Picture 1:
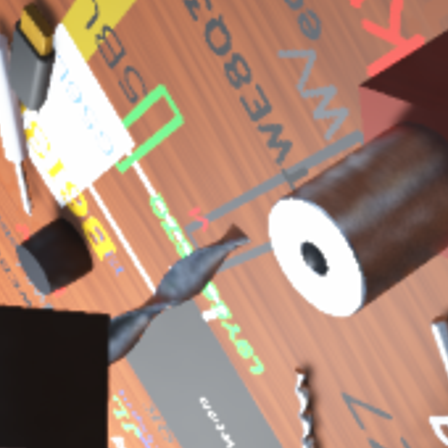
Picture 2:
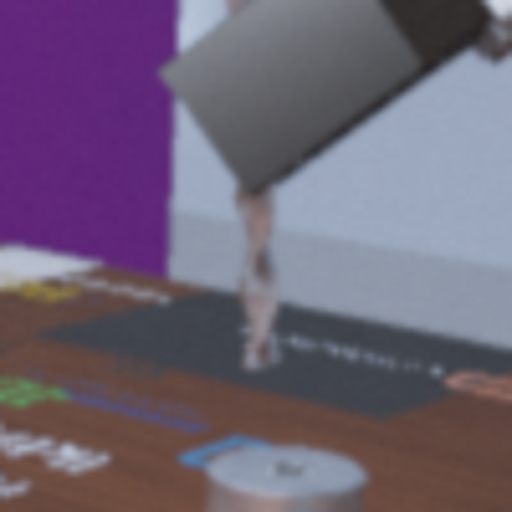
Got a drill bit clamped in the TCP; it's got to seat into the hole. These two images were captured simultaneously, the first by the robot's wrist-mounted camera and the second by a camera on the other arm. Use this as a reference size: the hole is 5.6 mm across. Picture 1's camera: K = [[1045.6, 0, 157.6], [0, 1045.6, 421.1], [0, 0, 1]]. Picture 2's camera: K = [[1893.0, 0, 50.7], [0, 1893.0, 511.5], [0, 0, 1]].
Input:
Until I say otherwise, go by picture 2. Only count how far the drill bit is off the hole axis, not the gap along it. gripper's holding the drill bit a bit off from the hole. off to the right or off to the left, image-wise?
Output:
to the left

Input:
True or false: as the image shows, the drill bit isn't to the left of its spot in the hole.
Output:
False

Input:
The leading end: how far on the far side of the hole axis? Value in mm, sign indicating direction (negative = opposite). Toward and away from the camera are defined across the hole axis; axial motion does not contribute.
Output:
10

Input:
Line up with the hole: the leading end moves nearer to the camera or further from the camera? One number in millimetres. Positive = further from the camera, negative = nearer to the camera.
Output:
-10

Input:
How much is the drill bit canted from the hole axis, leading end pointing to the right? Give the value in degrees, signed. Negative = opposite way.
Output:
4

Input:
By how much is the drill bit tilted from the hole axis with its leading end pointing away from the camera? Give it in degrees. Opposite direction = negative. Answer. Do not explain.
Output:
21

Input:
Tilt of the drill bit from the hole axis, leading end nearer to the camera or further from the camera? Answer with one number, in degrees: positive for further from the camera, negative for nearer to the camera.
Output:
21
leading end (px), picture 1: (241,232)
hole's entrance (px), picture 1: (314,258)
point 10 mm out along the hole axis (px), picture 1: (262,294)
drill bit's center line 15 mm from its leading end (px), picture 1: (156,304)
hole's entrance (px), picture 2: (286,469)
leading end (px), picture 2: (260,362)
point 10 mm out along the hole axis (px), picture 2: (291,393)
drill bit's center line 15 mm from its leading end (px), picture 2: (257,264)
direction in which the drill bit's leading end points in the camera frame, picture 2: [0.10, 0.77, 0.63]
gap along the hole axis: 11 mm
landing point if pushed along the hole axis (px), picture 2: (255,443)
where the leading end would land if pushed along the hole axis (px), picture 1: (301,192)

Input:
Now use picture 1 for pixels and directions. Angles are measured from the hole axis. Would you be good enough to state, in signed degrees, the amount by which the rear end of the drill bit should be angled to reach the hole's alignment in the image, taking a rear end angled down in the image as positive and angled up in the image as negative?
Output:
-6°

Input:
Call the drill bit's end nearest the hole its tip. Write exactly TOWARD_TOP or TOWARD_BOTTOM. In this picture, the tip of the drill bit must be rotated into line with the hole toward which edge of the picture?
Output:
TOWARD_BOTTOM

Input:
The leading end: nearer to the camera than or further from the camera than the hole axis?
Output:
nearer
